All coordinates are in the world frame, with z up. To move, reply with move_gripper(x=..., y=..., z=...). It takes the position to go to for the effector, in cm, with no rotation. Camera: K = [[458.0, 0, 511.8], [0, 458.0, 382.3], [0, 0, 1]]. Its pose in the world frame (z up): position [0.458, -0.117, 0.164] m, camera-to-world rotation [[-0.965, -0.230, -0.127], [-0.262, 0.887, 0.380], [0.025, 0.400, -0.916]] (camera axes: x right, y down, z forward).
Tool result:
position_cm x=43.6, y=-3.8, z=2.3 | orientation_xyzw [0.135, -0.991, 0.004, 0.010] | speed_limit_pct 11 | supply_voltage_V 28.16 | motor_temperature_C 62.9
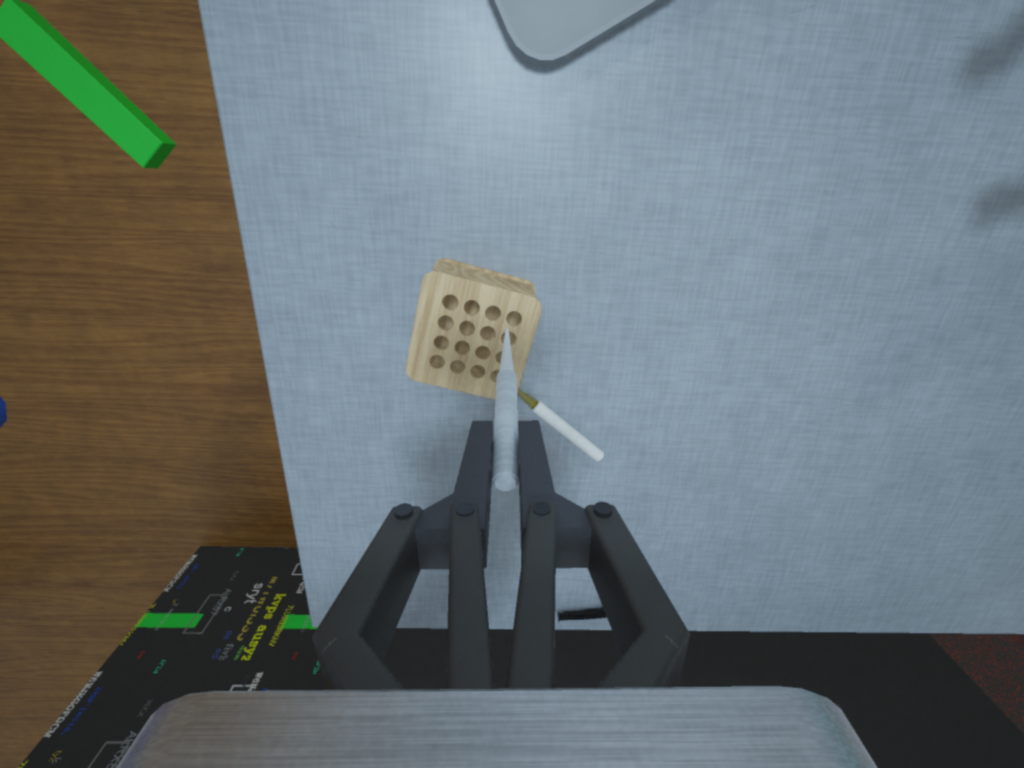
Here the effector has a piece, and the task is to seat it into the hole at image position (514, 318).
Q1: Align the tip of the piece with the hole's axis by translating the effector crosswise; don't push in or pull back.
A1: move_gripper(x=43.2, y=-3.9, z=2.3)
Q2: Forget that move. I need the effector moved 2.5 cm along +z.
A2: move_gripper(x=43.6, y=-3.8, z=4.8)
